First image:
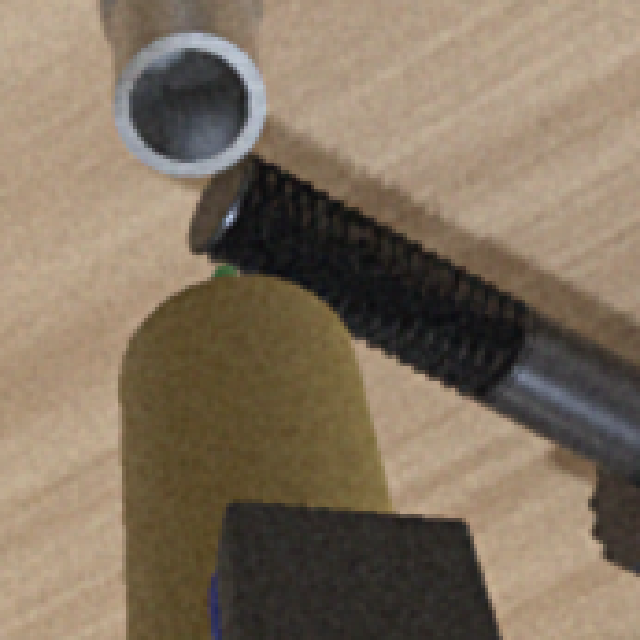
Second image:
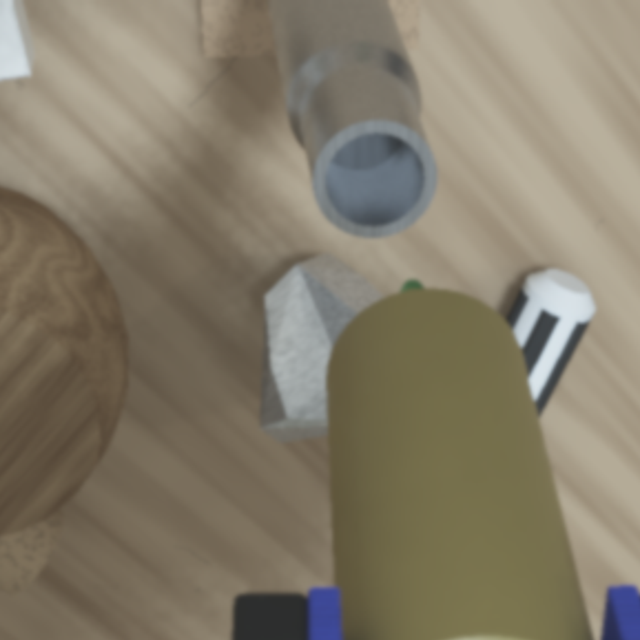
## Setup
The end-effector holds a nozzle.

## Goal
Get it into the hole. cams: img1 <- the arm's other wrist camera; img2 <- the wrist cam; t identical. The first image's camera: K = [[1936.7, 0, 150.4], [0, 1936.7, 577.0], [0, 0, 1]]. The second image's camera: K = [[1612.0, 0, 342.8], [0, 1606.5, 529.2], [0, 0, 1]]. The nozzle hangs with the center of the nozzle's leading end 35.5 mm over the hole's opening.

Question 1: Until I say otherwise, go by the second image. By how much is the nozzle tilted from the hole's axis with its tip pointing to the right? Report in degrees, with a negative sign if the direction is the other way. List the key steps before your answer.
Tip at [412, 288]
50 mm back along its center line: [449, 547]
If it were straight, that would be at [485, 547]
The difference has a component of 34.7 px to the left
At about 11.63 px/mm, that's 34.7 / 11.63 = 3.0 mm
Its back end leans asin(3.0 / 50) = 3° that way, so its tip points to the right
Final answer: 3
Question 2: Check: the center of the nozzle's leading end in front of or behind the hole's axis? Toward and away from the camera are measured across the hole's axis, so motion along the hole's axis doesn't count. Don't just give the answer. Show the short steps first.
The second image: tip at [412, 288], hole at [375, 180]
The first image: tip at [224, 276], hole at [189, 106]
Let g be the gap along the axis, d the offset away from the second image's camera, and s the offset to the right in the second image
s ≈ 0.8 mm
In the second image it looks 12.5 mm out along the axis: 0.4 g + 0.92 d = 12.5
In the first image it looks 1.9 mm across the axis (right is positive): -1.0 d + 0.08 s = 1.9
Solving: g = 35.5 mm, d = -1.8 mm
Final answer: In front
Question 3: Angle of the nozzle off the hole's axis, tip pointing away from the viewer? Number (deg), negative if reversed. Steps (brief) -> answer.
Tip at [412, 288]
50 mm back along its center line: [449, 547]
If it were straight, that would be at [485, 547]
The difference has a component of 9.2 px toward the viewer
At about 9.26 px/mm, that's 9.2 / 9.26 = 1.0 mm
Its back end leans asin(1.0 / 50) = 1° that way, so its tip points away from the viewer
Final answer: 1
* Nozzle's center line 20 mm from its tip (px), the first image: [238, 381]
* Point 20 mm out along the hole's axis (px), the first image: [196, 193]
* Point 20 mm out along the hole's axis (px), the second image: [393, 245]
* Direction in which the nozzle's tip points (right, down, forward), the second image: [-0.03, -0.57, 0.82]
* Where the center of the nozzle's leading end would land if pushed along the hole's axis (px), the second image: [377, 165]
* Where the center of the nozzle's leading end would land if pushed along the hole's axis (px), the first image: [208, 110]
